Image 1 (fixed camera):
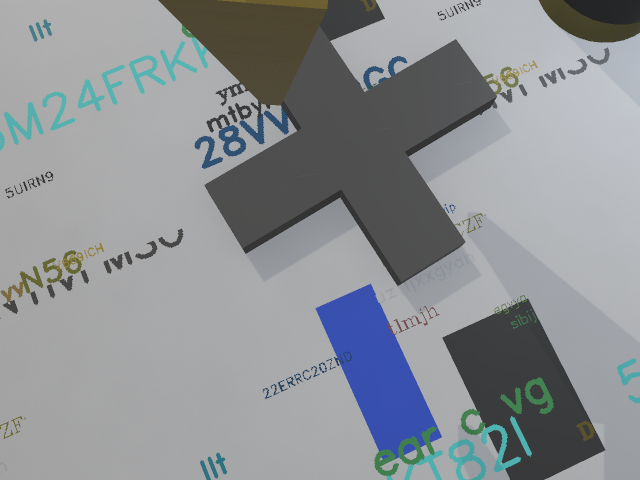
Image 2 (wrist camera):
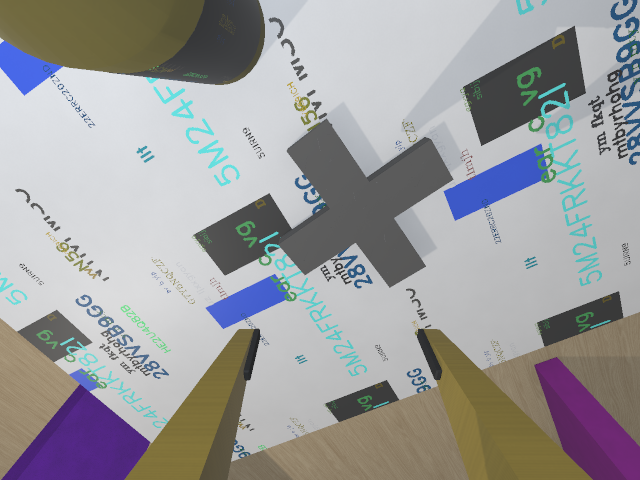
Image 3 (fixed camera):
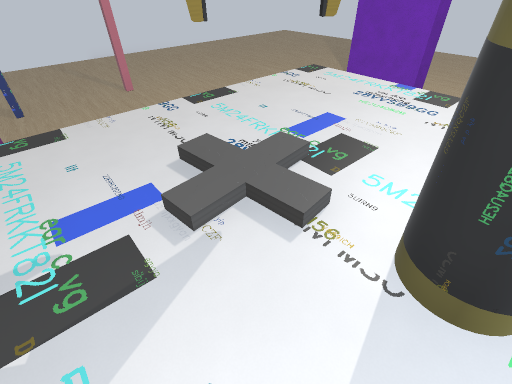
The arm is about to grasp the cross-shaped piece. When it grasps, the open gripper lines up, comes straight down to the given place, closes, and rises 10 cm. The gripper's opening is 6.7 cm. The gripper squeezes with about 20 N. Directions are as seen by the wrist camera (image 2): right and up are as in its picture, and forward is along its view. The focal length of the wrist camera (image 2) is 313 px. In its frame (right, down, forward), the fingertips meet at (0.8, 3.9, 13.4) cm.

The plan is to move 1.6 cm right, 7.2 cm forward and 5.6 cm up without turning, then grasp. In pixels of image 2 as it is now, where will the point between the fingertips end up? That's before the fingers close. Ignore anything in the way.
(356, 214)

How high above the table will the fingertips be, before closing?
0.5 cm

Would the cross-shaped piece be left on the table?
No

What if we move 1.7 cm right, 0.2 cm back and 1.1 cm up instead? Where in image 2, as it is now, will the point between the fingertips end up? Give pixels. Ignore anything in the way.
(379, 308)

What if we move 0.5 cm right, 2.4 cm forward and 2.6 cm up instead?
(346, 266)

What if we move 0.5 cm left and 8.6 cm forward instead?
(324, 296)

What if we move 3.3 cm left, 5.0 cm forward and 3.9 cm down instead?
(277, 373)
